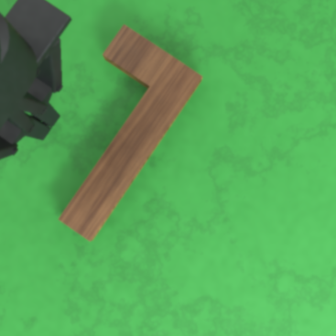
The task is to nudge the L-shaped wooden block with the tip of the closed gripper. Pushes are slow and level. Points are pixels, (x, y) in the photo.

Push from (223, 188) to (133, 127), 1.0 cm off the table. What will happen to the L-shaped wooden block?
It slides along with almost no turn.
